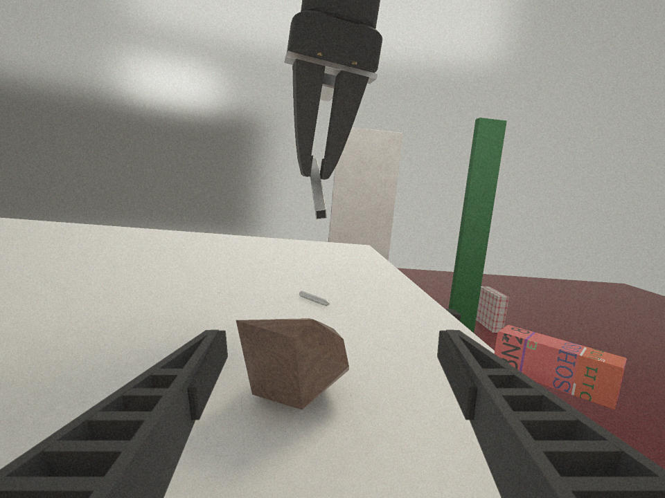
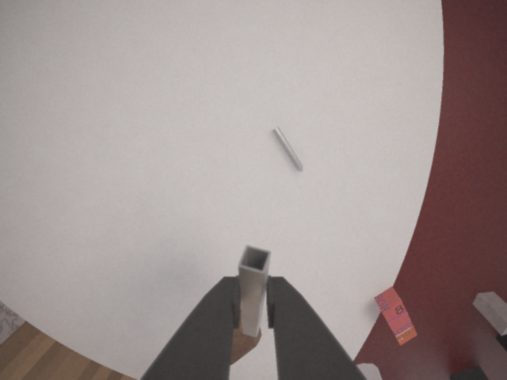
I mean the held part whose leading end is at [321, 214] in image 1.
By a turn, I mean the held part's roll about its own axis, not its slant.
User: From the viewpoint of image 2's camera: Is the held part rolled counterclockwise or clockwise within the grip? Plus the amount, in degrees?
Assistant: clockwise, 17.8°
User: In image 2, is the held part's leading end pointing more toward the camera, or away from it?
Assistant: away
